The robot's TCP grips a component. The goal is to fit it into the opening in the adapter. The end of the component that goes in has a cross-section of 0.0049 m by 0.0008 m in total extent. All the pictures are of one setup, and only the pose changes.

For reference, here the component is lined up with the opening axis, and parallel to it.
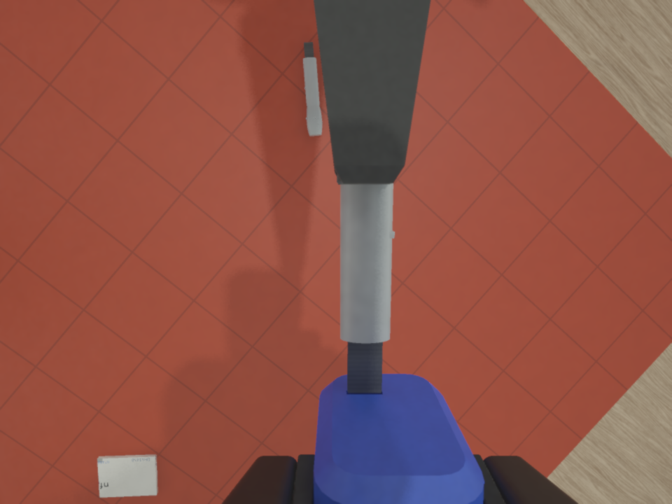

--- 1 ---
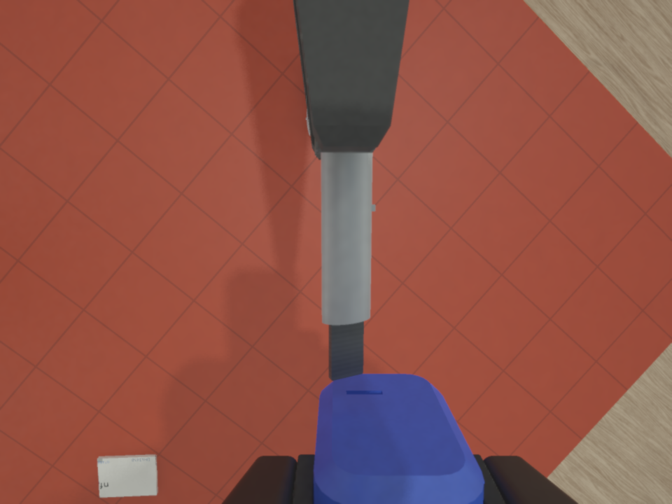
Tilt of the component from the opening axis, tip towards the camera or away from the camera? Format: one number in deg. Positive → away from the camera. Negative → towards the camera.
0.0
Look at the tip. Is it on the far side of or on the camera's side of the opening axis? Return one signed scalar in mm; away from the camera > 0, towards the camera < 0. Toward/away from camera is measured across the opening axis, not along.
-2.7
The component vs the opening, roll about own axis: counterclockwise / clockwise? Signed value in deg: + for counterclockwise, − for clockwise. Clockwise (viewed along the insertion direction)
+26.8
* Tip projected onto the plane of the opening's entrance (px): (346, 401)
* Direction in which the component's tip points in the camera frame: [0.00, 0.99, 0.16]
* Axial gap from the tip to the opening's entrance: 3.7 mm

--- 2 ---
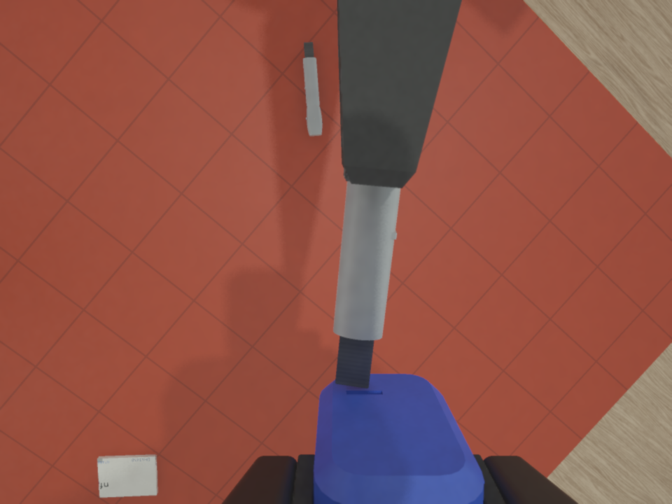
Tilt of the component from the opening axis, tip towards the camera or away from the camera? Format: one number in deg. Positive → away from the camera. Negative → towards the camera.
+3.5
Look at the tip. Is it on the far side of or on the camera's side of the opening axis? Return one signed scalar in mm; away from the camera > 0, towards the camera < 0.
+1.0
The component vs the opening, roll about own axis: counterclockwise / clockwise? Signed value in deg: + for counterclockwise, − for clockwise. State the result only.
-6.4
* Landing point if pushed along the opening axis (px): (351, 388)
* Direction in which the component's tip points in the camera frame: [-0.09, 0.97, 0.22]
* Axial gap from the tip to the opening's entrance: 0.6 mm
